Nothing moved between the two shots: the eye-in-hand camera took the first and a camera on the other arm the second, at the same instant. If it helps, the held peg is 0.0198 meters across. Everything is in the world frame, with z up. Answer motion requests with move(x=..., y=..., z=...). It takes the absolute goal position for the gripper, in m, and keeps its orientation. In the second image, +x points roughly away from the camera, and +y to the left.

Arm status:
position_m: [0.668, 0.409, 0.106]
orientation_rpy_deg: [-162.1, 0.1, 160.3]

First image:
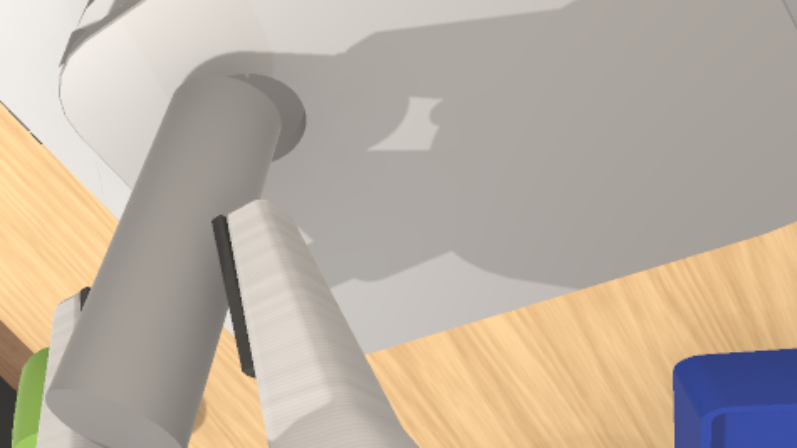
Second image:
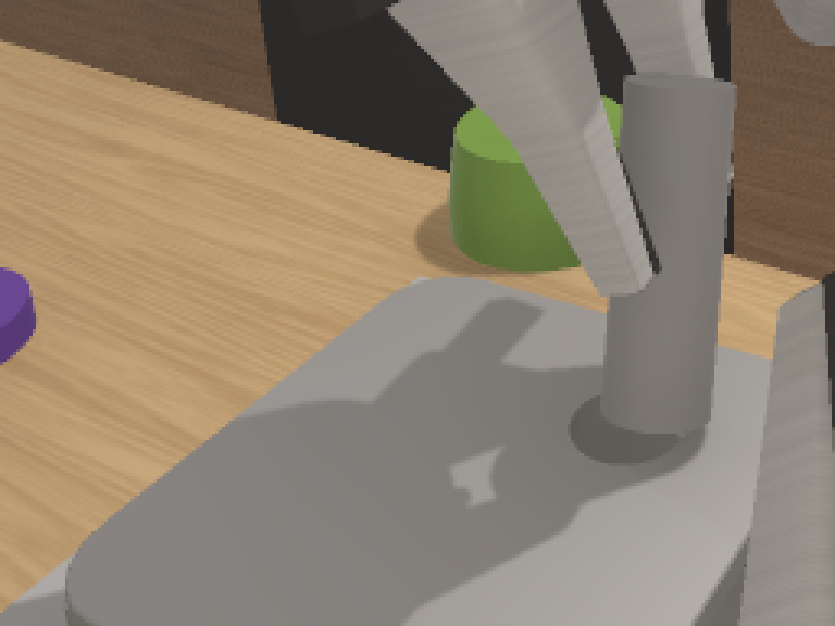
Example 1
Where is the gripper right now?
[0.668, 0.409, 0.106]

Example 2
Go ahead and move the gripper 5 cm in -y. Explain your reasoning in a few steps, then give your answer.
Now at [0.668, 0.409, 0.106]
Move by [0.000, -0.050, 0.000]
x: 0.668 + 0.000 = 0.668
y: 0.409 - 0.050 = 0.359
z: 0.106 + 0.000 = 0.106
=> move(x=0.668, y=0.359, z=0.106)

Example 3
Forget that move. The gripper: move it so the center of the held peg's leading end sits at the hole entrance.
move(x=0.670, y=0.414, z=0.102)
